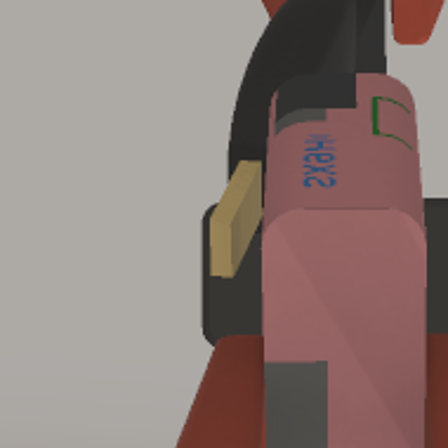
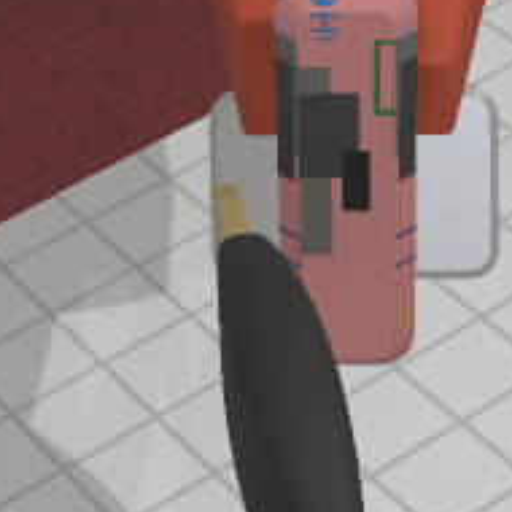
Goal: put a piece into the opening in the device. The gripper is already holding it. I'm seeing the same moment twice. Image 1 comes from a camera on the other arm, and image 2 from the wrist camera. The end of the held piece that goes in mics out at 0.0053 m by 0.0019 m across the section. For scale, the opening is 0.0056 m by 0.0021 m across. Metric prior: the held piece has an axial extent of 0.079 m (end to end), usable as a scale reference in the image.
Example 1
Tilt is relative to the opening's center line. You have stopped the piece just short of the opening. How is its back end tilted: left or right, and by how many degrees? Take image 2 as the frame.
Right, 11°
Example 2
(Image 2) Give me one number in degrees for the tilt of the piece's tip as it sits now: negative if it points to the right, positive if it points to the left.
+11°
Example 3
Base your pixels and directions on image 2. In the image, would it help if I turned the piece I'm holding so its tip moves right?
Yes
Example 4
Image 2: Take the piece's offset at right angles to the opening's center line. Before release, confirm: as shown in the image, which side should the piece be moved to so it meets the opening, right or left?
Right
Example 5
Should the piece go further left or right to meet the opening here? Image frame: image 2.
right
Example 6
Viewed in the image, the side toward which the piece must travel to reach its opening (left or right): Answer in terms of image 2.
Right
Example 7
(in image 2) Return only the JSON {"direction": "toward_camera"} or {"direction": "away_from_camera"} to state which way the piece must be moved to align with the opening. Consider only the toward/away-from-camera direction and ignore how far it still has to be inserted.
{"direction": "toward_camera"}
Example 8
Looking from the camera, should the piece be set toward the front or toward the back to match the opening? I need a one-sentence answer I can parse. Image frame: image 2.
It should be set toward the front.
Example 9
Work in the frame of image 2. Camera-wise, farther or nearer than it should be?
Farther
